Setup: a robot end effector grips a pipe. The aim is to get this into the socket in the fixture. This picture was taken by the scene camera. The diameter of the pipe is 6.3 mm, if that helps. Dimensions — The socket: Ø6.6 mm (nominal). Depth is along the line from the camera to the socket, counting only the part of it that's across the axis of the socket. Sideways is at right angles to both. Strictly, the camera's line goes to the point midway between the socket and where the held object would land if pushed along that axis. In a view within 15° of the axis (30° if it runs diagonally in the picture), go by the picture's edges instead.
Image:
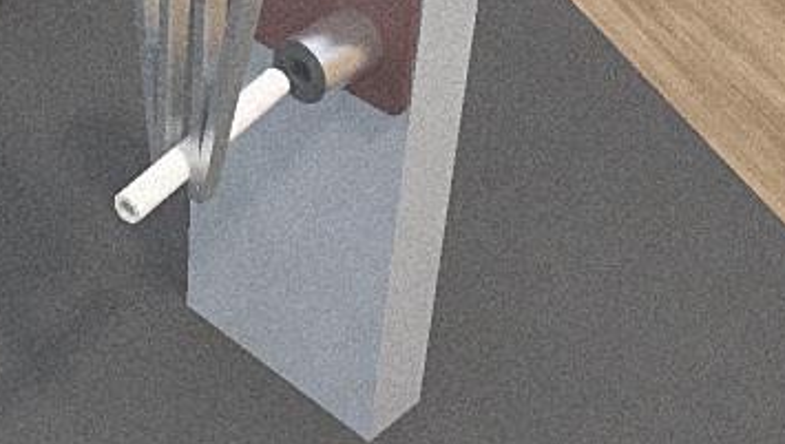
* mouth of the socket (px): (299, 71)
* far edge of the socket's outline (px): (290, 76)
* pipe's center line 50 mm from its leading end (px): (132, 204)
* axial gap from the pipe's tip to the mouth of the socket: 6.5 mm
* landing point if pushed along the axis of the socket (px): (296, 70)
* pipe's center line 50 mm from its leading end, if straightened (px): (101, 182)

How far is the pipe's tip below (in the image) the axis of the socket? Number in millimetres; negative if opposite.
-0.5

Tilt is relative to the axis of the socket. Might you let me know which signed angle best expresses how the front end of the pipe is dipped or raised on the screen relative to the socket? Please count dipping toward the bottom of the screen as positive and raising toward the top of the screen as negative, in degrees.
-7°

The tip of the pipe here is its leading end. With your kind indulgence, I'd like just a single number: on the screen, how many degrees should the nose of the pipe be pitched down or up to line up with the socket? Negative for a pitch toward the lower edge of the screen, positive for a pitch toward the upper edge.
-7°

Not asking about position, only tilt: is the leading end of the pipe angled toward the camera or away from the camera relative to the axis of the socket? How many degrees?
away, 6 deg

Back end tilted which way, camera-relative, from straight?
Toward the camera.
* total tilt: 9 deg
